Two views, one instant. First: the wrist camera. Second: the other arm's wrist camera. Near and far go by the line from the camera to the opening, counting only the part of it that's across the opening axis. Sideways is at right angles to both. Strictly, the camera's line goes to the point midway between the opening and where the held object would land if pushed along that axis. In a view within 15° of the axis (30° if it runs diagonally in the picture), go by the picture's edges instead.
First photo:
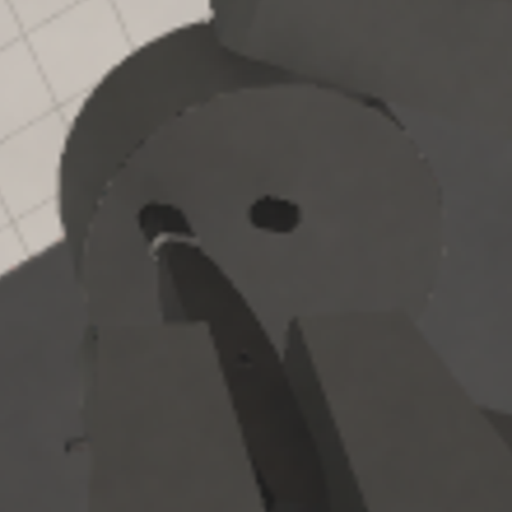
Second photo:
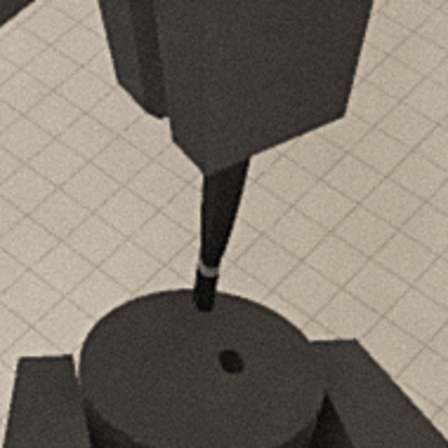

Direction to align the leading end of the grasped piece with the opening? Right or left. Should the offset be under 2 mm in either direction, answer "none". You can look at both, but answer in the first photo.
right
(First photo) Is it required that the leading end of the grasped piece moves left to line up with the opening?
no
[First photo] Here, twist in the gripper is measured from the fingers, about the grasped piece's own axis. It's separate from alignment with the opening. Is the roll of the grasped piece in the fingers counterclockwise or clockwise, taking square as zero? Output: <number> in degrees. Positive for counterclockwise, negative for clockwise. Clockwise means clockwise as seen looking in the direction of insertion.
-13.9
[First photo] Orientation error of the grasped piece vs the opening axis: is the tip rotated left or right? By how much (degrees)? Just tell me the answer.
left, 0.9°
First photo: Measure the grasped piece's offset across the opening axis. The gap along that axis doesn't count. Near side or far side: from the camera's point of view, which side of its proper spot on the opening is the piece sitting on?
Near side
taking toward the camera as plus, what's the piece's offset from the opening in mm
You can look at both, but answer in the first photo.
+5 mm
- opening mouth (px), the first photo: (274, 215)
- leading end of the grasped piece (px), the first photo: (161, 217)
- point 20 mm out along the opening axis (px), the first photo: (332, 324)
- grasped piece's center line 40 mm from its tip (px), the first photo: (275, 468)
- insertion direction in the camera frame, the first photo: [-0.04, -0.52, 0.85]
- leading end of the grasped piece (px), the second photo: (202, 303)
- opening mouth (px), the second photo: (231, 361)
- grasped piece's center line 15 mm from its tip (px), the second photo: (218, 208)
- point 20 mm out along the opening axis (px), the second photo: (256, 230)
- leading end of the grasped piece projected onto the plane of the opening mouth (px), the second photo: (201, 312)
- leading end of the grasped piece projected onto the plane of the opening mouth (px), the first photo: (157, 209)
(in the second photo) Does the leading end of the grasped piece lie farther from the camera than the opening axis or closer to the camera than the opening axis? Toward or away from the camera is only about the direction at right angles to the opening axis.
farther
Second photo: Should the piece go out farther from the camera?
No
